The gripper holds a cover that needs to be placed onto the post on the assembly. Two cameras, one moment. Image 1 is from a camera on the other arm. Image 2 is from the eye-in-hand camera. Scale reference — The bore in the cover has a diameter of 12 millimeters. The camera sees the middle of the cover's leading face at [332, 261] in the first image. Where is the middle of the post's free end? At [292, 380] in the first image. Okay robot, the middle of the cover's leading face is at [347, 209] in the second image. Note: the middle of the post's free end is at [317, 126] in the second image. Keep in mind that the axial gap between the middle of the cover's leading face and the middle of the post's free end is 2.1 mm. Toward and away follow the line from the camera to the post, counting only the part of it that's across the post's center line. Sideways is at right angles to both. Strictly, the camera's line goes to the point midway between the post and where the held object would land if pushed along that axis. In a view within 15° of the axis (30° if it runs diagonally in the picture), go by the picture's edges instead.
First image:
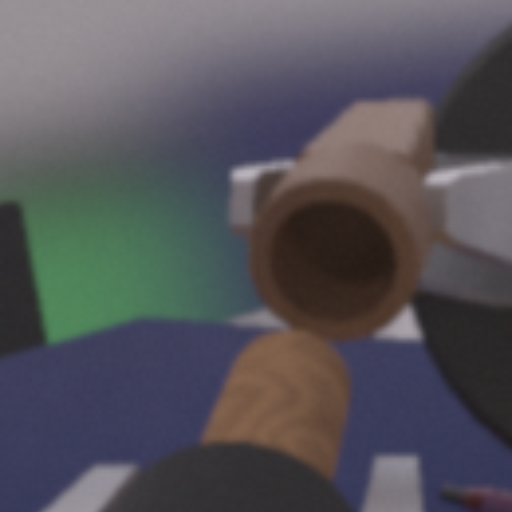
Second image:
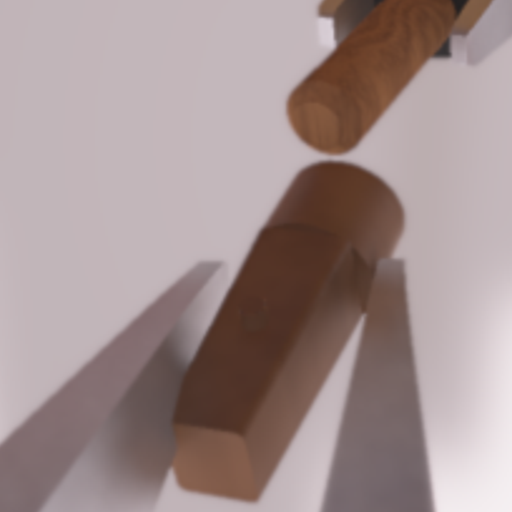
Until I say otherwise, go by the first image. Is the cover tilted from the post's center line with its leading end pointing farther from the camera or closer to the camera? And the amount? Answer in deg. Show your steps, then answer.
Leading end at [332, 261]
30 mm back along its center line: [380, 173]
If it were straight, that would be at [355, 189]
The difference has a component of 23.8 px closer to the camera
At about 8.89 px/mm, that's 23.8 / 8.89 = 2.7 mm
Its rear end leans asin(2.7 / 30) = 5° that way, so its leading end points farther from the camera
Answer: Farther, 5°
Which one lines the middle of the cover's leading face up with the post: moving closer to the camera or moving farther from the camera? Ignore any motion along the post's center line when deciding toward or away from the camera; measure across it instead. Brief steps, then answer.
The first image: leading end at [332, 261], post at [292, 380]
The second image: leading end at [347, 209], post at [317, 126]
Let g be the gap along the axis, d the offset away from the first image's camera, and s the offset to the right in the first image
s ≈ 0.3 mm
In the first image it looks 11.5 mm out along the axis: 0.35 g - 0.94 d = 11.5
In the second image it looks 5.4 mm out along the axis: 0.66 g - 0.37 d - 0.66 s = 5.4
Solving: g = 2.1 mm, d = -11.5 mm
Answer: Farther
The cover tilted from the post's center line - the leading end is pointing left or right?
Left
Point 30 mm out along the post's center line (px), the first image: [321, 289]
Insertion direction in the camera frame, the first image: [0.02, 0.27, -0.96]
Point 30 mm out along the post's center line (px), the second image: [189, 265]
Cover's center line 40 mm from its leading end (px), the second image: [215, 452]
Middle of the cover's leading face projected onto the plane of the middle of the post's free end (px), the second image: [353, 200]
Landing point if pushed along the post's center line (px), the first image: [330, 267]
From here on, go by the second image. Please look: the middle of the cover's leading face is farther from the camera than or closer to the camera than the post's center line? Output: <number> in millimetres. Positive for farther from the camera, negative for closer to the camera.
+5.9
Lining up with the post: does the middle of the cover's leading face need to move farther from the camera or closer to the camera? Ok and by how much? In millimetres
Closer, 5.9 mm
